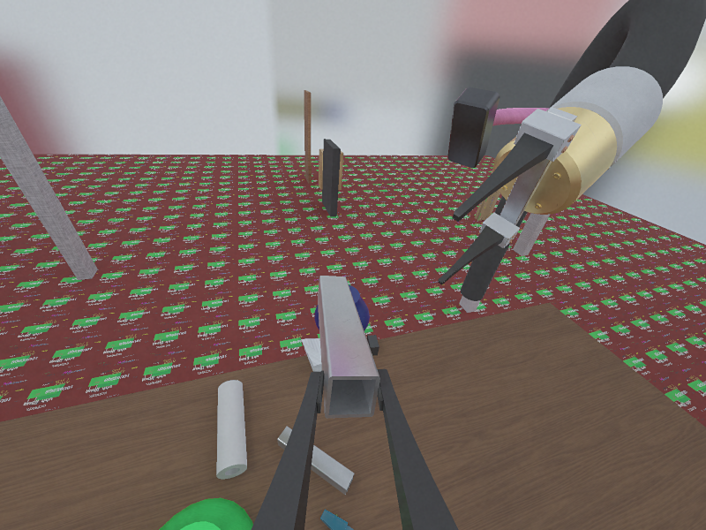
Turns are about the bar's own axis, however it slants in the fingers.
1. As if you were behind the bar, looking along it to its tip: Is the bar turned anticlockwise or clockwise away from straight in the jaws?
clockwise

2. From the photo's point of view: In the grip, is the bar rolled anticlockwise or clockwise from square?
clockwise
